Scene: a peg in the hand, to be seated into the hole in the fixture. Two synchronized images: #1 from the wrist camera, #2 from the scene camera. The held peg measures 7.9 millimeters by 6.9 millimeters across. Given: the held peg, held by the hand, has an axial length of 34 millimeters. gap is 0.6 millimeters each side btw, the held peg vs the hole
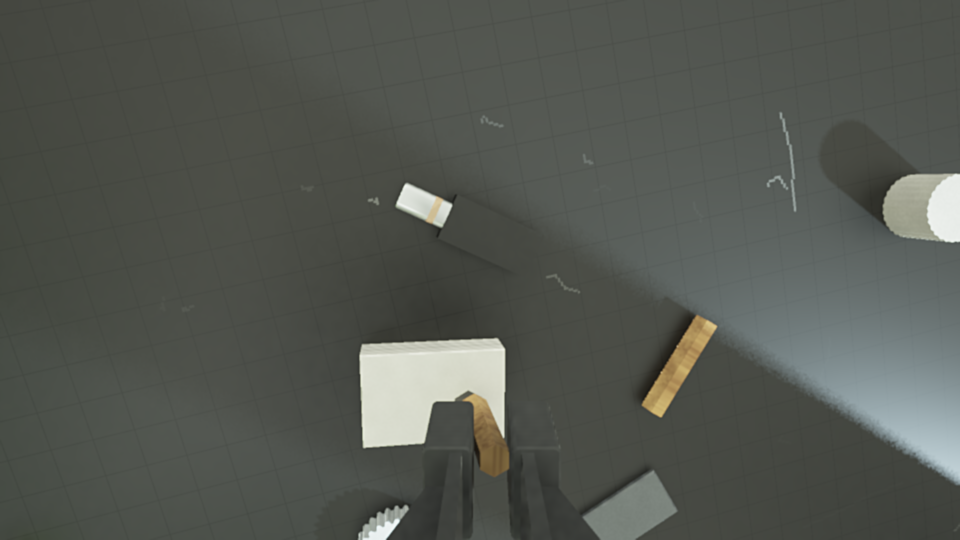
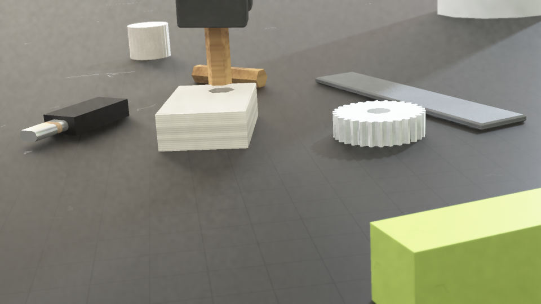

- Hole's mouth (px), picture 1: [468, 405]
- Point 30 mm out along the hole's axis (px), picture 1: [484, 451]
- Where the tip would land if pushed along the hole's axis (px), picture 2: [220, 89]
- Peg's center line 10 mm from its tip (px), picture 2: [218, 53]
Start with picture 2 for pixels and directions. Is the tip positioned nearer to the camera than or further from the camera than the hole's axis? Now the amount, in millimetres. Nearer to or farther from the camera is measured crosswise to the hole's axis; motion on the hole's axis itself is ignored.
1.5 mm further
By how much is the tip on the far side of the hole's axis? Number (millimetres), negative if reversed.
+1.5
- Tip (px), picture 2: [220, 83]
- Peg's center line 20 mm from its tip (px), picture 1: [485, 435]
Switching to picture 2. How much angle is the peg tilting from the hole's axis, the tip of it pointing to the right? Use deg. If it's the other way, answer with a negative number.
0
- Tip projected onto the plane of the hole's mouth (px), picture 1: [473, 404]
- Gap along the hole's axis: 2.0 mm
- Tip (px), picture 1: [474, 406]
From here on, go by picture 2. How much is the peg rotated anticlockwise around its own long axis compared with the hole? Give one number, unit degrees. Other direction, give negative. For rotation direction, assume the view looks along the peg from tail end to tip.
-2
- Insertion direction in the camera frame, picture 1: [-0.15, -0.15, 0.98]
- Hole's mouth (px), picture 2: [221, 90]
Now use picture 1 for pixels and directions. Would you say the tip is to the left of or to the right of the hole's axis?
Right
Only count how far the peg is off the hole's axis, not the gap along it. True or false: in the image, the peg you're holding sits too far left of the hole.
False
